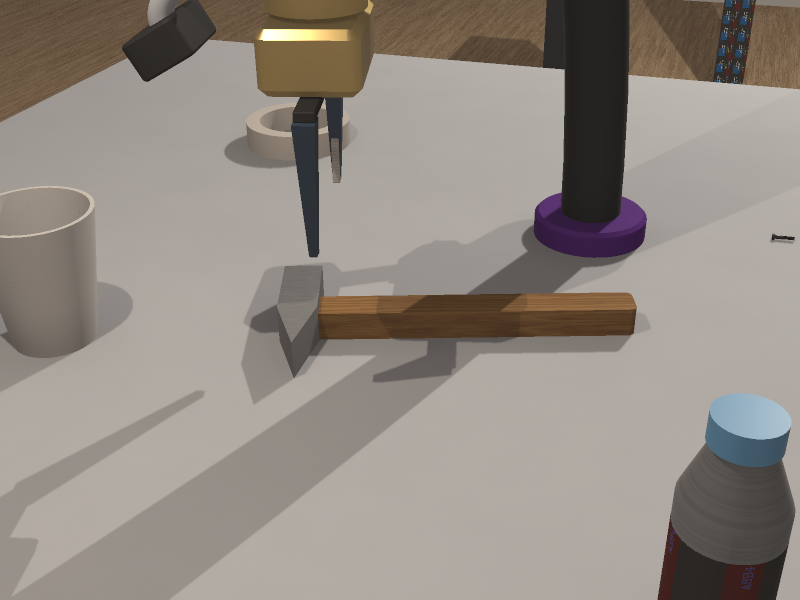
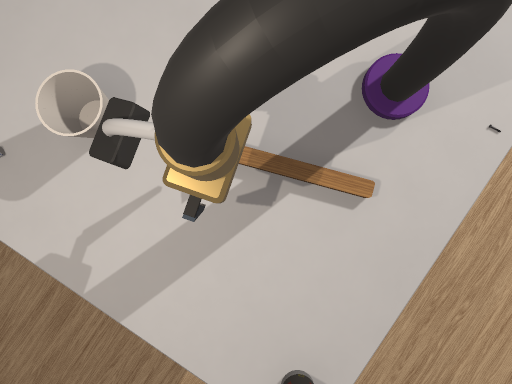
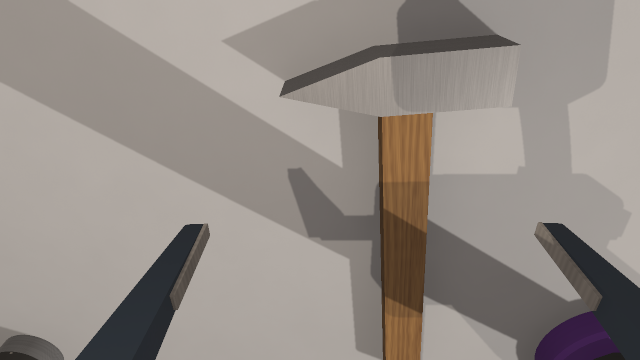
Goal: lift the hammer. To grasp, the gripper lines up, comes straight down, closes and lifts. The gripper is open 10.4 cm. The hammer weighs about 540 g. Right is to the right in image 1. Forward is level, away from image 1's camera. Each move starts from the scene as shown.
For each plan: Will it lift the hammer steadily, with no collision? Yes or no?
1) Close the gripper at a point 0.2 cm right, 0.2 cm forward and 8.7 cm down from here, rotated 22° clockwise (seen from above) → Yes
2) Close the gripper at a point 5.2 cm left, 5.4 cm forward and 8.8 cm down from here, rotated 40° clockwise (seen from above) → No
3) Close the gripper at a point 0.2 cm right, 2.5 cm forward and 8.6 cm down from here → Yes
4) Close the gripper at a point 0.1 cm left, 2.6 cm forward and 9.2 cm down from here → Yes
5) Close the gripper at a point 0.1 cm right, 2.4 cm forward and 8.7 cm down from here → Yes
